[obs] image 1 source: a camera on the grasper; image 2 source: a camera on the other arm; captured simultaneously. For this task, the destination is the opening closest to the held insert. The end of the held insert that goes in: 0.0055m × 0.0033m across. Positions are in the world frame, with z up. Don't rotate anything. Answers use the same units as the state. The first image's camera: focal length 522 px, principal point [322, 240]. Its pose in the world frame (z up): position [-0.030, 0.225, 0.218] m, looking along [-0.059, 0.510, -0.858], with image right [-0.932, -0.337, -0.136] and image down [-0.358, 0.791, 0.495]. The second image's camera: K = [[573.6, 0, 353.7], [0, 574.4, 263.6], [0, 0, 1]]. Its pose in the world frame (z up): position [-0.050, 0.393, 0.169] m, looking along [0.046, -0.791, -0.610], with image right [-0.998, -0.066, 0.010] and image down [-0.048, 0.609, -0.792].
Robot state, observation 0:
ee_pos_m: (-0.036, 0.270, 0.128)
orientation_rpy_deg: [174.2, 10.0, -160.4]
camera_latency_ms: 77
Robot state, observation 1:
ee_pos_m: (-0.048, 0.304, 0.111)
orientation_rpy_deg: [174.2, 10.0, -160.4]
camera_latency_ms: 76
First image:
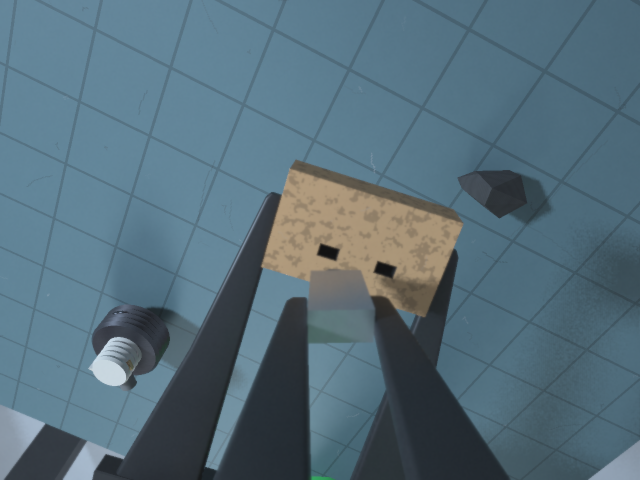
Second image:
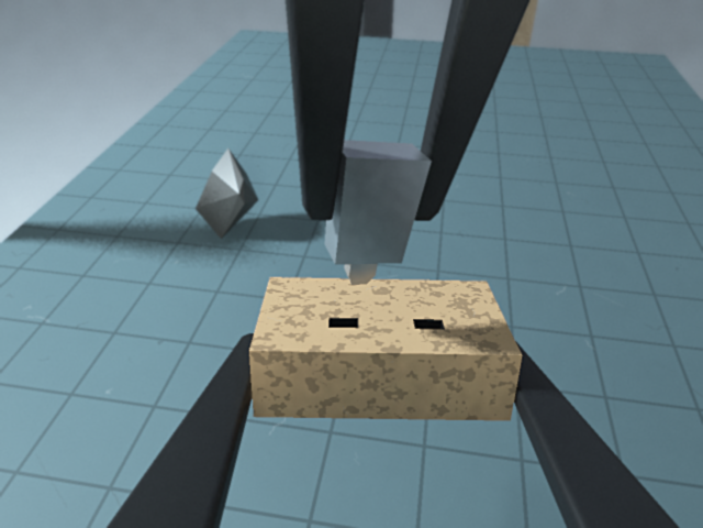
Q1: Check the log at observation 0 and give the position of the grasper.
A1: (-0.036, 0.270, 0.128)
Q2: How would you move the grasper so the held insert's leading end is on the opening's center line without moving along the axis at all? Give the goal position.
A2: (-0.045, 0.303, 0.111)
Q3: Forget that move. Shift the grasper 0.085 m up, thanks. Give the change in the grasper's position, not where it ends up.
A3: (0.000, 0.000, 0.085)
